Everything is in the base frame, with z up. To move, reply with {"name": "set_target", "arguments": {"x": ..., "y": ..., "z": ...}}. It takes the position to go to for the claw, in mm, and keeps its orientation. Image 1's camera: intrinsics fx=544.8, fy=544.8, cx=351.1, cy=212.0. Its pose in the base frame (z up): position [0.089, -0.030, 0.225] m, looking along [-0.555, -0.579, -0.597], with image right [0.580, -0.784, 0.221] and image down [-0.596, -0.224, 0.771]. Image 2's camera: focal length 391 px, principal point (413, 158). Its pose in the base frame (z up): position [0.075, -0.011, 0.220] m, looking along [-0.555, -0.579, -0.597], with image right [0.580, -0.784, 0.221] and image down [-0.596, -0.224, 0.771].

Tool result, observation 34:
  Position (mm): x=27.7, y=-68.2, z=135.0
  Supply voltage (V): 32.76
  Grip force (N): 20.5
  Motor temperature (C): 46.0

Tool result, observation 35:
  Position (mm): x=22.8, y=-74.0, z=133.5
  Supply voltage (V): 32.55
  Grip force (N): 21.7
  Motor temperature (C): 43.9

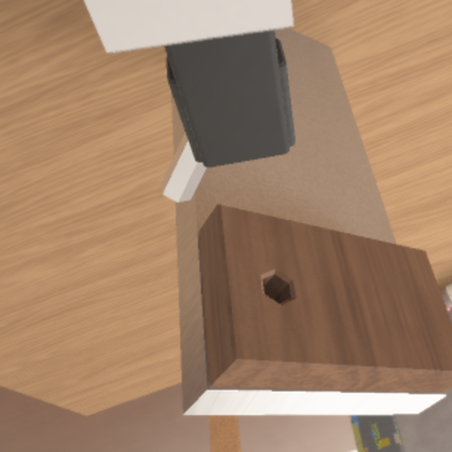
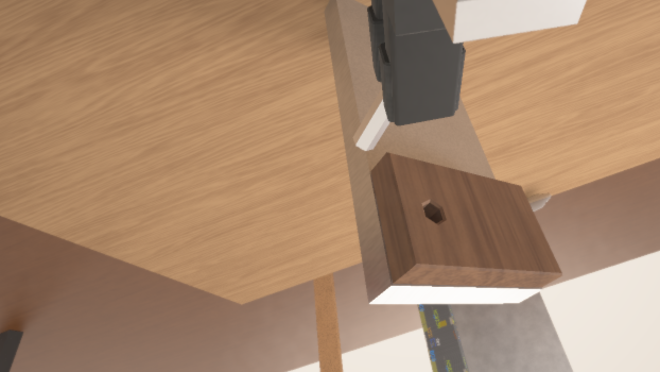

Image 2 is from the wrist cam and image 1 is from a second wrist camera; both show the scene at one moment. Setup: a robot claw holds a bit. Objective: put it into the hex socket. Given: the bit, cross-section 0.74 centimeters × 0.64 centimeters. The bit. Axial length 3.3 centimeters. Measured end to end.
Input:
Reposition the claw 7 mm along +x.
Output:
{"name": "set_target", "arguments": {"x": 29.8, "y": -74.0, "z": 133.5}}
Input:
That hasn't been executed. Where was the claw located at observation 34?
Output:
x=27.7, y=-68.2, z=135.0
